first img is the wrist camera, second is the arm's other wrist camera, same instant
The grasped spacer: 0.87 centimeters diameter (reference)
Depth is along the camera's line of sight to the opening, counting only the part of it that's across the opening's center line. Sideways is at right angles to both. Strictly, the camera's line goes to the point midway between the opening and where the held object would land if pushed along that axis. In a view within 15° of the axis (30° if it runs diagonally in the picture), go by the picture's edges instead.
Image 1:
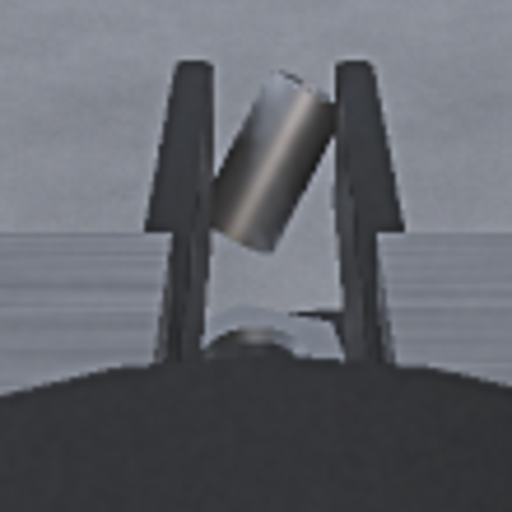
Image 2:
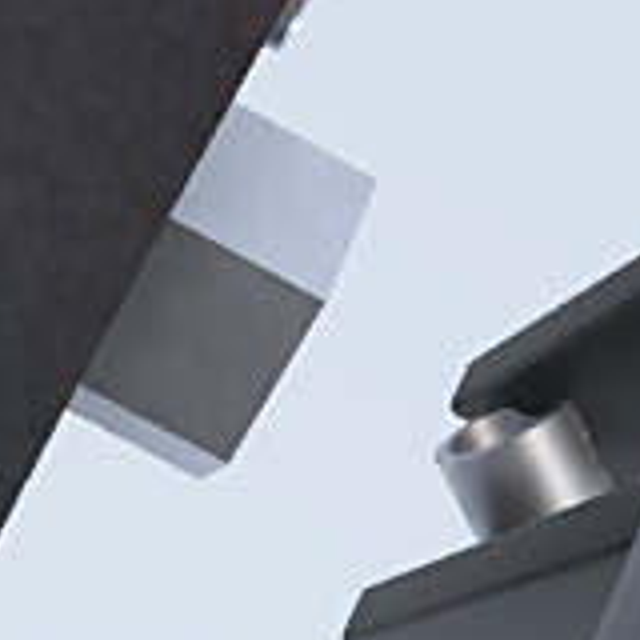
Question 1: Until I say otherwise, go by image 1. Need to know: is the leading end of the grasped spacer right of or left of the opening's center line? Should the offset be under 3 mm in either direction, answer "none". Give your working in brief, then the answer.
Tip at (234, 232), opening at (255, 357)
Gap along the axis ≈ 13.6 mm
Pushed straight in, it lands at (235, 352)
Its miss has a component of 20.1 px left
Scale that way ≈ 9.8 px/mm
Offset = 20.1 / 9.8 = 2.1 mm
Final answer: none
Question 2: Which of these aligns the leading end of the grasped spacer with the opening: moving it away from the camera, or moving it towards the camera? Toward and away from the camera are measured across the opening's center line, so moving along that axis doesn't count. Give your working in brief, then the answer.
Image 1: tip at (234, 232), opening at (255, 357)
Image 2: tip at (500, 424), opening at (285, 334)
Let g be the gap along the axis, d the offset away from image 1's camera, and s the offset to the right in image 1
s ≈ -2.0 mm
In image 1 it looks 11.9 mm out along the axis: 0.84 g + 0.54 d = 11.9
In image 2 it looks 13.3 mm out along the axis: 1.0 g - 0.09 d + 0.04 s = 13.3
Solving: g = 13.5 mm, d = 1.1 mm
Final answer: Towards
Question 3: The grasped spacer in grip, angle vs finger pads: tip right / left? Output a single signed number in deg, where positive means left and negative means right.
+28
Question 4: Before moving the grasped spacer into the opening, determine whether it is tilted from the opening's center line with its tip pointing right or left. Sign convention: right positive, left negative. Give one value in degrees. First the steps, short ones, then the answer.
Tip at (234, 232)
10 mm back along its center line: (281, 143)
If it were straight, that would be at (233, 140)
The difference has a component of 47.4 px right
At about 10.07 px/mm, that's 47.4 / 10.07 = 4.7 mm
Its back end leans asin(4.7 / 10) = 28° that way, so its tip points left
Final answer: -28
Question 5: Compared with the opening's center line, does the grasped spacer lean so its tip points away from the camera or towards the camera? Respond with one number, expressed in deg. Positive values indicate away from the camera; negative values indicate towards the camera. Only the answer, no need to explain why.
-17
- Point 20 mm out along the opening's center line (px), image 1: (255, 177)
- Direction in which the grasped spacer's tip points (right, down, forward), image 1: [-0.46, 0.88, -0.04]
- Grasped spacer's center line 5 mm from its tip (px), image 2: (537, 498)
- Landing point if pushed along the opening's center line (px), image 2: (296, 308)
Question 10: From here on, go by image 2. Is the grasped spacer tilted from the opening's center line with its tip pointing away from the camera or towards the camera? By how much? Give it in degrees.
4° towards
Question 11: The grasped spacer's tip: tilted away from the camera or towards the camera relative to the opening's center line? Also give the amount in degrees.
4° towards
